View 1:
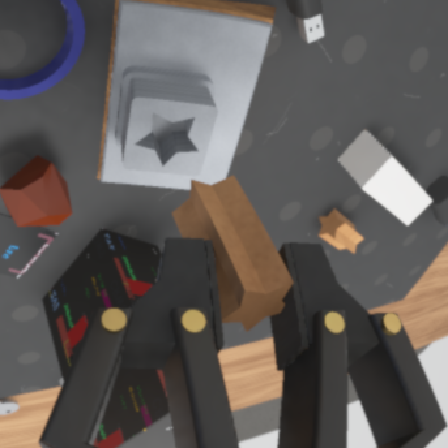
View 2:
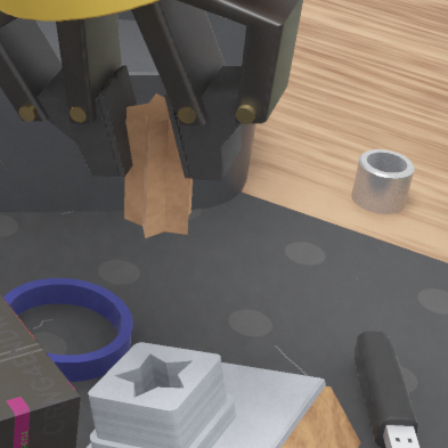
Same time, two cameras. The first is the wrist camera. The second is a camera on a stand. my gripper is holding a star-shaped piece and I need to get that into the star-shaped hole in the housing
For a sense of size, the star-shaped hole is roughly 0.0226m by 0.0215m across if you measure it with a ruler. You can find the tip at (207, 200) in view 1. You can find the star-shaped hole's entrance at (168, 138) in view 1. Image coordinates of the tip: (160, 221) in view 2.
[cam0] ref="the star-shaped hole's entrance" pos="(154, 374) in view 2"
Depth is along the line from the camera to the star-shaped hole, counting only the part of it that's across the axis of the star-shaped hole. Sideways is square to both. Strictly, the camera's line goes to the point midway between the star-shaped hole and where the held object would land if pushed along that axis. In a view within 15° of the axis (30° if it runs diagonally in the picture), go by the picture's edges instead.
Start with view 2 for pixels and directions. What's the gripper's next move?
Swing the star-shaped piece's tail end 10° left and 7° away from the camera, pivoting on its tip. Turn it 5° clockwise, as seen from its tail end. Move the star-shaped piece 8.5 mm left and 7.2 mm toward the camera. Then slide it straight in.
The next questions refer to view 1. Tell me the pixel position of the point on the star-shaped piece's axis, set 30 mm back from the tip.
(253, 296)
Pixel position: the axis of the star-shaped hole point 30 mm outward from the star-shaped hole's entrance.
(180, 198)
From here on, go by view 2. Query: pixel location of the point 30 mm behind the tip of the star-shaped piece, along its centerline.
(163, 121)
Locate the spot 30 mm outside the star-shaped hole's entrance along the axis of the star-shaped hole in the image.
(137, 279)
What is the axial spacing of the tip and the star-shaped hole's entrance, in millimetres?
42.5 mm
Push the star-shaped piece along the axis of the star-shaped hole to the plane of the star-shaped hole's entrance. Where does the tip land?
(182, 356)
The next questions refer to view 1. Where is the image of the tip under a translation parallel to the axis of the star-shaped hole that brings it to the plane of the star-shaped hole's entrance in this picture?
(184, 112)
